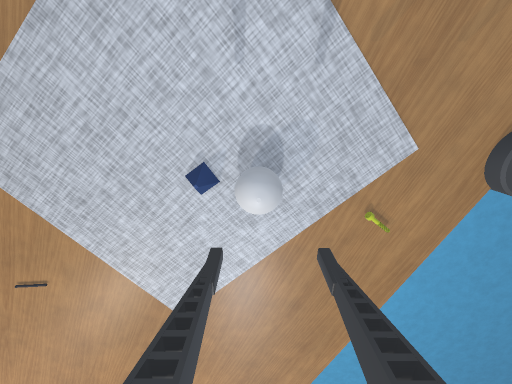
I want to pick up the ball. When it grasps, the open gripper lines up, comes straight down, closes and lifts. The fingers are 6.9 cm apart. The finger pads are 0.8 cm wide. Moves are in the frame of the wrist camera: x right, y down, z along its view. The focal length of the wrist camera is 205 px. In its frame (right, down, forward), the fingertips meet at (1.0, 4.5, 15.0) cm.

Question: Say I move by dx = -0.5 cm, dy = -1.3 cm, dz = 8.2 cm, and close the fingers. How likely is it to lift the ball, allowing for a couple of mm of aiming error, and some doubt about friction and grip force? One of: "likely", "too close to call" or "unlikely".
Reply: unlikely
